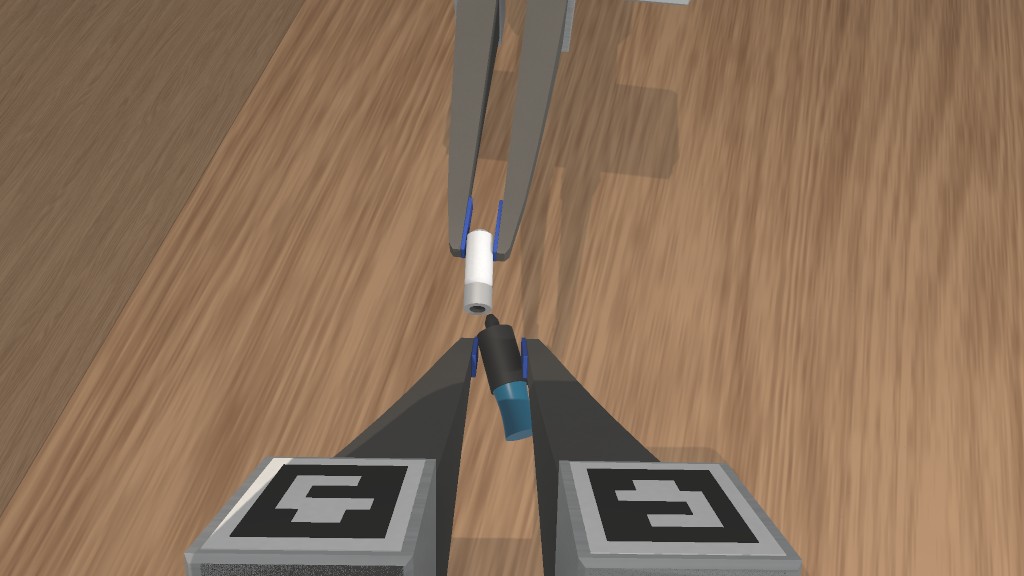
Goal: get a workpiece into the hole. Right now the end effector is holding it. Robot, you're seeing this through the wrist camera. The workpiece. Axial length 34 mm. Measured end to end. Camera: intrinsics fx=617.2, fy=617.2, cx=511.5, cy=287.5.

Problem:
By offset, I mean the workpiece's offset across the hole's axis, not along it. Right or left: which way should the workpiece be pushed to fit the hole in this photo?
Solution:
It should be pushed to the left.

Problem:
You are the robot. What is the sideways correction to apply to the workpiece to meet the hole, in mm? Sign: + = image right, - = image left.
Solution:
-3 mm

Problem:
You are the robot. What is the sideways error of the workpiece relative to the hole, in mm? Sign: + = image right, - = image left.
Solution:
+3 mm

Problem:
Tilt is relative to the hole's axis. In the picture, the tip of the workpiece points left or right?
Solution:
left
